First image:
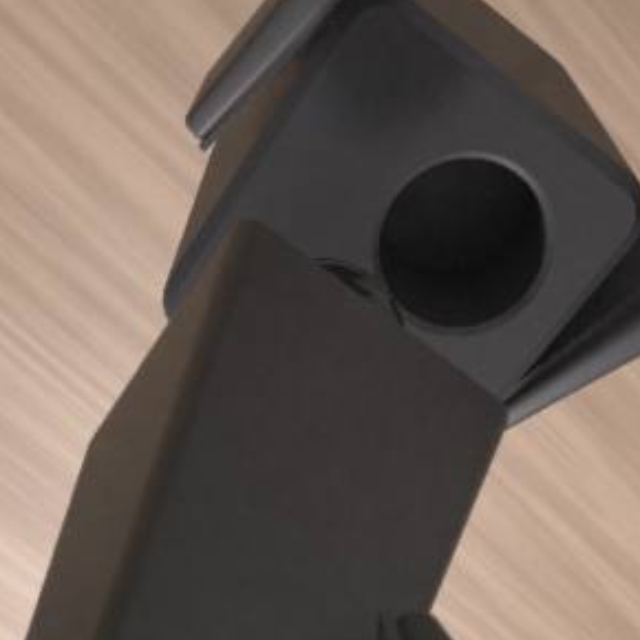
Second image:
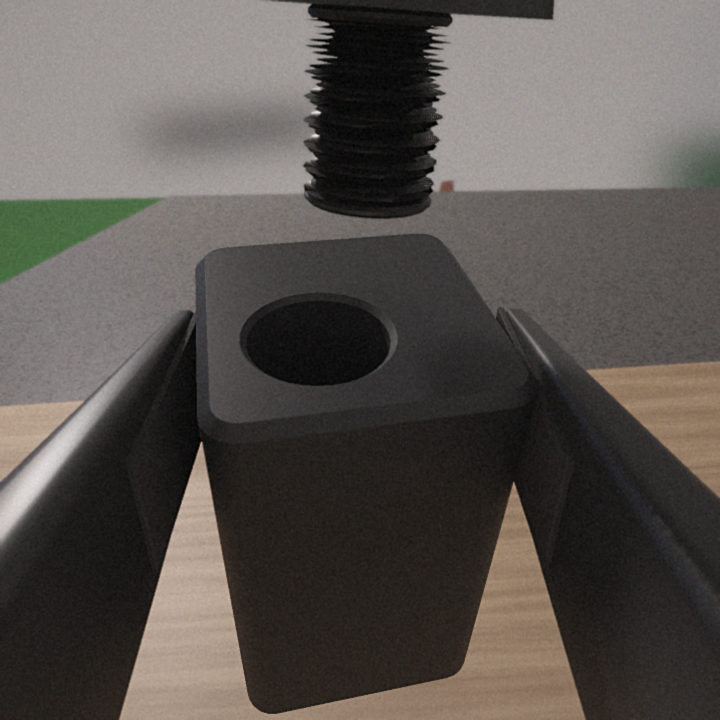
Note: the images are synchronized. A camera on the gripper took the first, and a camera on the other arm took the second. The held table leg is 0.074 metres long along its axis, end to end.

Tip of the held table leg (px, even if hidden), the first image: [325, 335]
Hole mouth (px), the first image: [462, 247]
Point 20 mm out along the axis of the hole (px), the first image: [477, 314]
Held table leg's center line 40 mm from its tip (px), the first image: [243, 560]
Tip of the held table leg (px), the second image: [367, 201]
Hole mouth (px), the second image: [318, 334]
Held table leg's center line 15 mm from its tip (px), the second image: [376, 65]
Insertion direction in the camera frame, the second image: [-0.03, 0.78, 0.62]
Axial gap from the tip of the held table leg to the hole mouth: 10.5 mm
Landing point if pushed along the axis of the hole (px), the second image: [364, 276]
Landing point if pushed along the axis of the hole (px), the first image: [327, 299]
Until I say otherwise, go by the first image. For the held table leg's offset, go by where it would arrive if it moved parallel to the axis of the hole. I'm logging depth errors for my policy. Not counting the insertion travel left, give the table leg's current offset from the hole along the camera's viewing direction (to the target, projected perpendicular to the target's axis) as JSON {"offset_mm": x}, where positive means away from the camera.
{"offset_mm": 3.4}
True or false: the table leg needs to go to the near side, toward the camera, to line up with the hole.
True
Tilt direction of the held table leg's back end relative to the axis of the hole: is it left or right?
Left
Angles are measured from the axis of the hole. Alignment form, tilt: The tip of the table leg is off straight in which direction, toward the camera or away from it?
The tip is off straight by 4° toward the camera.
